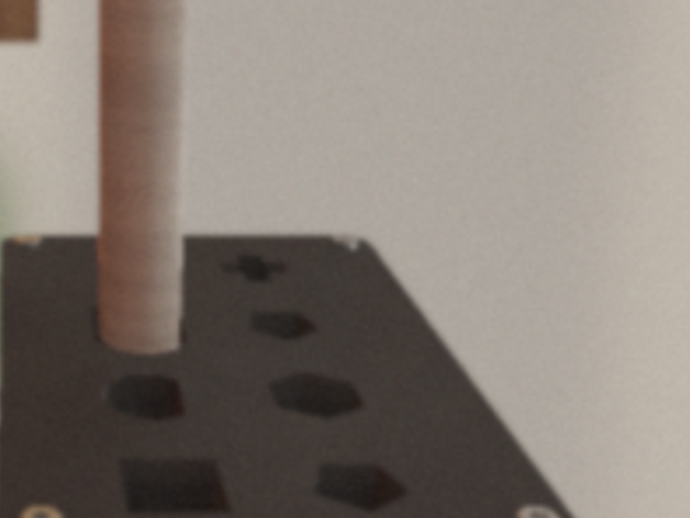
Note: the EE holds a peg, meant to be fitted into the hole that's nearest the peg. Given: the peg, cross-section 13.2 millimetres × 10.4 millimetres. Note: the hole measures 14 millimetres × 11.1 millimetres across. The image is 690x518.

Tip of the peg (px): (146, 330)
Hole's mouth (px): (152, 394)
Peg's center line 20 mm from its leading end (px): (149, 194)
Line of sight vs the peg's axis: 63°
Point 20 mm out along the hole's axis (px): (161, 266)
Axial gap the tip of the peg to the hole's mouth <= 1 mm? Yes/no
No
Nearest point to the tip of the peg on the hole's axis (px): (157, 324)
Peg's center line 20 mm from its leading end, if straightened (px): (155, 193)
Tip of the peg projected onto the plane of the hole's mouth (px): (142, 401)
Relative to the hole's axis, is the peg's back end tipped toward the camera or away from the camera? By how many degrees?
2° toward
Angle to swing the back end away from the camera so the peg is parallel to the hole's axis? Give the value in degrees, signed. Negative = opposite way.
2
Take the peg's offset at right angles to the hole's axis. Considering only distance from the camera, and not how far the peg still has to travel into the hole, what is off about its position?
It is too close to the camera
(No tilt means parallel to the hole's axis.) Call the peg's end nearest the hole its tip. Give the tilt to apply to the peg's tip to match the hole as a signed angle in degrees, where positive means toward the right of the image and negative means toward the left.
-2°
